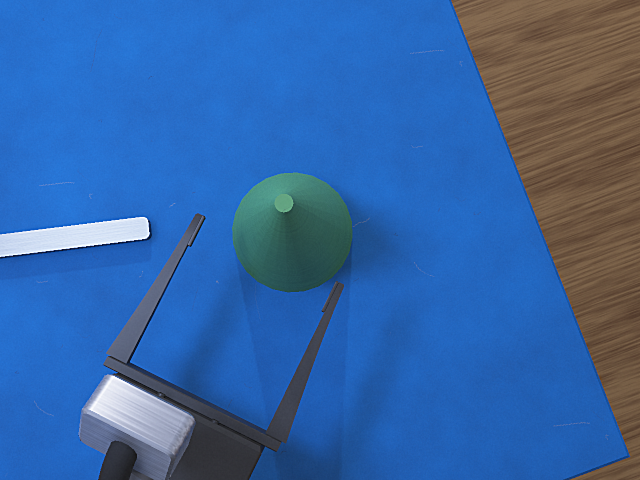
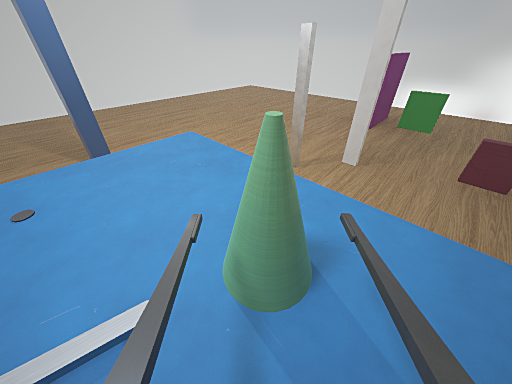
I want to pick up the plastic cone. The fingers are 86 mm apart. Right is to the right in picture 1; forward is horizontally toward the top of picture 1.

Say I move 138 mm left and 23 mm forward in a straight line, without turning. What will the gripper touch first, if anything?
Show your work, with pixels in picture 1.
Path of the gripper's tip: (270, 248) to (38, 209)
Height above the table: 82 mm to 82 mm
Nothing is in the way.
Answer: Nothing
